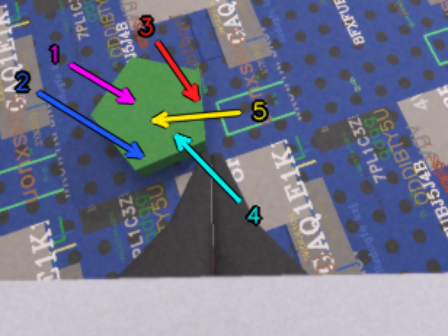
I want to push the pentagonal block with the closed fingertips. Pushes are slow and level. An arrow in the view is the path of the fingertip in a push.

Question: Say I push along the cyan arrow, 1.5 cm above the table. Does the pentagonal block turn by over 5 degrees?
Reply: No
